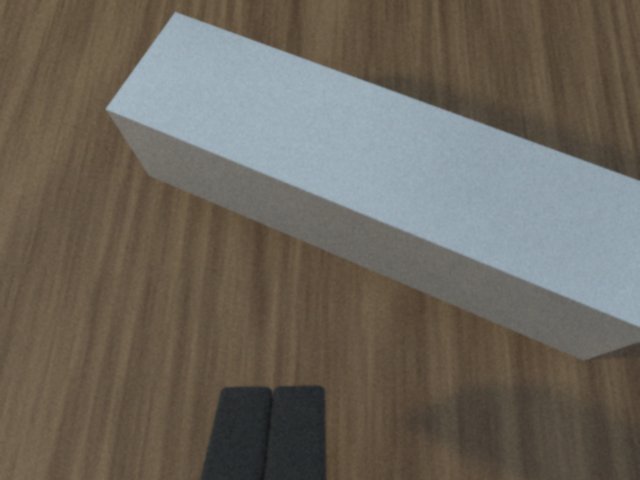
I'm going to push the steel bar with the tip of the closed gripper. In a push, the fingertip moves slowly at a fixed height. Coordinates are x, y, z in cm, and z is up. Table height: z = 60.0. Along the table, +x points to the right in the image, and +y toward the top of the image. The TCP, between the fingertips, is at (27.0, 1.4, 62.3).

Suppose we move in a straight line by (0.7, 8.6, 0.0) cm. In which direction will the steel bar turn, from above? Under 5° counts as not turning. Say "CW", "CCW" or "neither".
CW

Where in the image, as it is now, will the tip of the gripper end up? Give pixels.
(313, 54)

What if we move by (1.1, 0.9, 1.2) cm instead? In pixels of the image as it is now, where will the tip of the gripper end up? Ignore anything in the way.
(332, 350)

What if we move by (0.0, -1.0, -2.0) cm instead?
(281, 460)
